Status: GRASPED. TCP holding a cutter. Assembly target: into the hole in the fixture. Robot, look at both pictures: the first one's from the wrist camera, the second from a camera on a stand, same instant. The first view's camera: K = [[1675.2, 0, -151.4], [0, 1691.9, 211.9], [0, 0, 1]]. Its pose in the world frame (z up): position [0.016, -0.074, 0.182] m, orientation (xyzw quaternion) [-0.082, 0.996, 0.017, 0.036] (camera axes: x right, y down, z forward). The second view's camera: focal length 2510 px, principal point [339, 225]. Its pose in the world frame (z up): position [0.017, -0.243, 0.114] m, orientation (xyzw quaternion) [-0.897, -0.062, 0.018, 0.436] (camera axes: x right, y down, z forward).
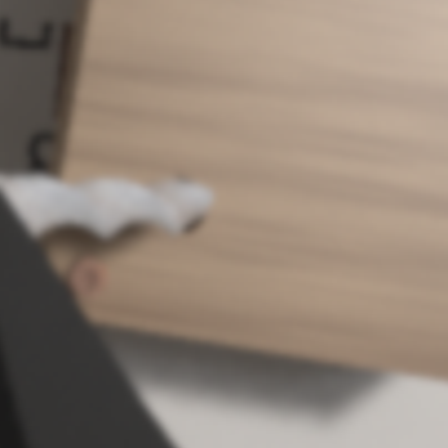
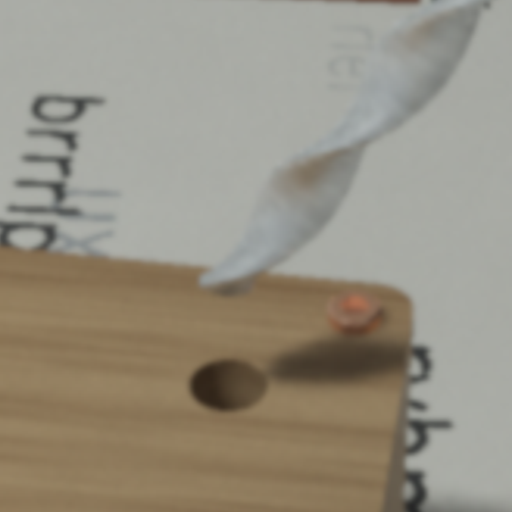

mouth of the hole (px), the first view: [179, 205]
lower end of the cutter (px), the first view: [191, 208]
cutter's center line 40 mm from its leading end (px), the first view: [24, 208]
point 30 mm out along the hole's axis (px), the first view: [211, 212]
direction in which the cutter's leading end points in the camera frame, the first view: [0.60, 0.00, 0.80]
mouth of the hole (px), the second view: [228, 385]
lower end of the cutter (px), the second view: [226, 283]
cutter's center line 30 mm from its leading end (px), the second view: [421, 50]
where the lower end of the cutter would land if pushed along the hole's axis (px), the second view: [227, 385]
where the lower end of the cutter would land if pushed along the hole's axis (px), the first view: [179, 205]

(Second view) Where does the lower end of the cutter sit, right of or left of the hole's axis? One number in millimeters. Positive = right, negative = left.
-0.1

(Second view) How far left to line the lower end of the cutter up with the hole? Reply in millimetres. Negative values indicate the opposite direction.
-0.1

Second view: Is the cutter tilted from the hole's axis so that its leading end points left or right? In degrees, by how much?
left, 33 degrees

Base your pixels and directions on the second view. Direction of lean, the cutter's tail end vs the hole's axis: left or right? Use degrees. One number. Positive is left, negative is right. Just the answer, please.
-33
